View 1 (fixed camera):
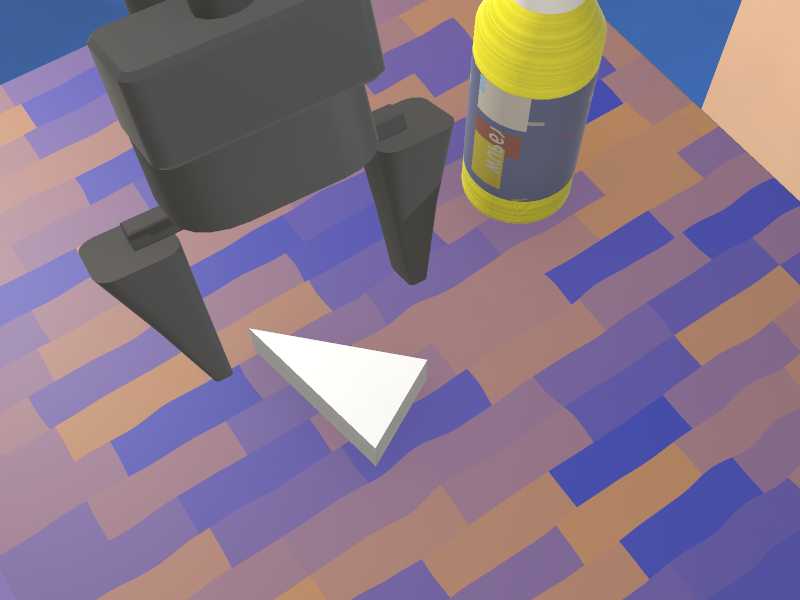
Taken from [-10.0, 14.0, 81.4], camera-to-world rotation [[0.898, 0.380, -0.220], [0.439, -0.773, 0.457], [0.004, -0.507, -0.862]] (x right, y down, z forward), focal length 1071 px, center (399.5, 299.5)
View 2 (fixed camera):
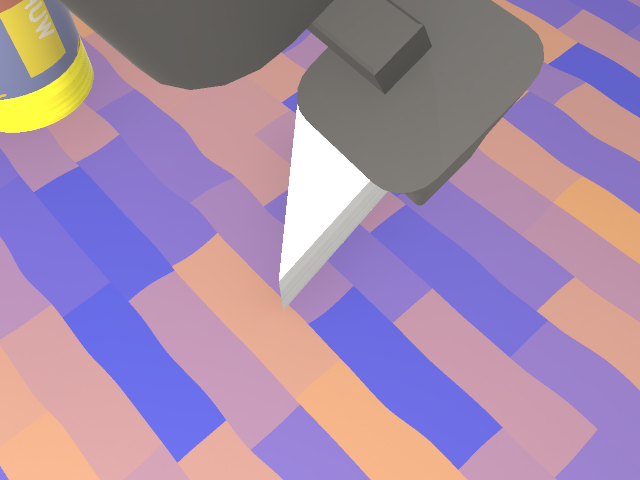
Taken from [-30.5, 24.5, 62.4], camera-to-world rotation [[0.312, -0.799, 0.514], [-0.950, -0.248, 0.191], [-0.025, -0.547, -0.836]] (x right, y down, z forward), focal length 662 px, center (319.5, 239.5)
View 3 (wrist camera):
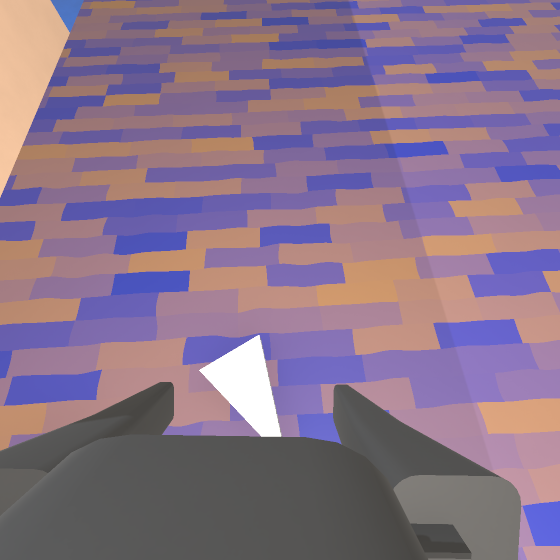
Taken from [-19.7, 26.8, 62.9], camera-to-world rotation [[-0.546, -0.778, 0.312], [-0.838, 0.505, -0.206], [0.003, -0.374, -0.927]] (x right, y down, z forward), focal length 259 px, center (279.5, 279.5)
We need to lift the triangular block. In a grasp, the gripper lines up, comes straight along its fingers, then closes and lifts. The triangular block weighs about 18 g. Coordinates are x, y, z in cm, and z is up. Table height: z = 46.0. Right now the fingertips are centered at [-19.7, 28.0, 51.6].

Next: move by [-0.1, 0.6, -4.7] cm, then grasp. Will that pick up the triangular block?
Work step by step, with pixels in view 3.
Open fingertips: [196, 403] and [309, 404]
Their height above the table: 0.9 cm
Way in: clear.
The fingers overlap it by 1.2 cm from their tips.
Width at the pads: 2.9 cm
Once gripped, the pads press on it about 15° from head-on.
Weight: about 18 g
Center of mass: [248, 385]
The pads can hold that.
Answer: Yes.

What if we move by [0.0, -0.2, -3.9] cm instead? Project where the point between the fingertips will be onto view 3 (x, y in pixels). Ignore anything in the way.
[262, 395]

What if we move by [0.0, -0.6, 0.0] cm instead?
[266, 392]

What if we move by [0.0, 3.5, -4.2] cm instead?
[203, 436]

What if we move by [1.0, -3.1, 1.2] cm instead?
[306, 330]
